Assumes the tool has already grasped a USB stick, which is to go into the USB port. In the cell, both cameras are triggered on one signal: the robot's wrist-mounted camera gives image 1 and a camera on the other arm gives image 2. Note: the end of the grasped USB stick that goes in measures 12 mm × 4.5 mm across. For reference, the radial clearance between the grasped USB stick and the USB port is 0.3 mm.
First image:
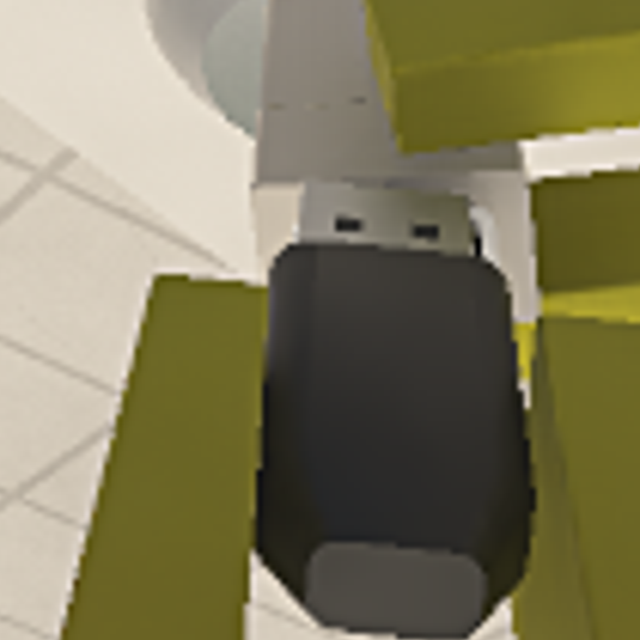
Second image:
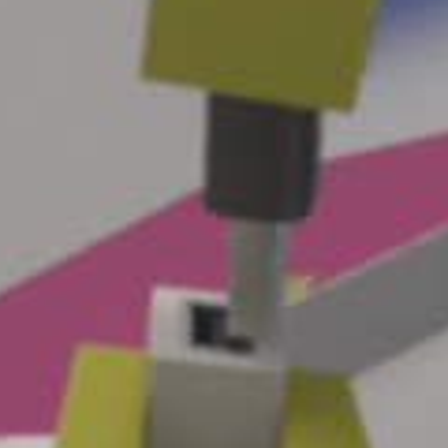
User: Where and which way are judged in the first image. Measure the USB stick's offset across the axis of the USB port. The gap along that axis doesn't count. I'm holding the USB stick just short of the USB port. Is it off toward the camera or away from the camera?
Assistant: It's off toward the camera.
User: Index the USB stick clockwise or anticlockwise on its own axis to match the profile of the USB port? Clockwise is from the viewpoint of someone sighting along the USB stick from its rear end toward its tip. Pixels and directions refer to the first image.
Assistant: Anticlockwise
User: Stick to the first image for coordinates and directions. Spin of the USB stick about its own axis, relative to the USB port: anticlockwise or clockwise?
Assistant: Clockwise
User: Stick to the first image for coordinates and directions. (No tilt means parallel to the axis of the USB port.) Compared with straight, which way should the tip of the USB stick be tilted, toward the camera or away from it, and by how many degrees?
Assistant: Away from the camera, 3.4°
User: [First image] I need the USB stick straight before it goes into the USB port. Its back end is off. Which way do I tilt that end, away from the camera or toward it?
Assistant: Toward the camera.
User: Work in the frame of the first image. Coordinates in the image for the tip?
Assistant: (382, 212)
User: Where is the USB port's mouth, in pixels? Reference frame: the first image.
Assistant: (394, 255)
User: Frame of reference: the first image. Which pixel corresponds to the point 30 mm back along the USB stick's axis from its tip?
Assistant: (391, 481)
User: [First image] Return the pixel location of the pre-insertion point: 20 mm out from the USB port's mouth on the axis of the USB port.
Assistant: (401, 409)
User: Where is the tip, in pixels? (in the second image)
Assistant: (257, 318)
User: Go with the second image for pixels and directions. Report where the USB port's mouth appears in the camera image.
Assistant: (215, 326)
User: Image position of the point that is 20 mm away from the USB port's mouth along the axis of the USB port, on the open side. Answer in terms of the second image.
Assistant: (235, 130)
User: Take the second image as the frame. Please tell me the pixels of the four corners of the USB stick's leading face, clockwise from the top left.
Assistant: (242, 297), (286, 302), (273, 342), (225, 337)
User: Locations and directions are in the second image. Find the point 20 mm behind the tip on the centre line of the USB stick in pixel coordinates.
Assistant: (265, 122)
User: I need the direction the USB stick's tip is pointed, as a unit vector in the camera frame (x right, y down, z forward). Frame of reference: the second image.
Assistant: [-0.02, 0.99, 0.14]
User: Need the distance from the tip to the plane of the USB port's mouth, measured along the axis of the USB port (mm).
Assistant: 1 mm
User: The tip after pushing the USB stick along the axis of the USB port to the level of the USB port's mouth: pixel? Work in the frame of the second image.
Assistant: (256, 328)
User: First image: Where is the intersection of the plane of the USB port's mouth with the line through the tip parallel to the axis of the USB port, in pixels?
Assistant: (382, 205)
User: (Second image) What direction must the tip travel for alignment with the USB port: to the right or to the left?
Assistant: Left
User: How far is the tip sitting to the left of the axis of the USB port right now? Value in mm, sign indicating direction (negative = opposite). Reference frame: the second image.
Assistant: -4
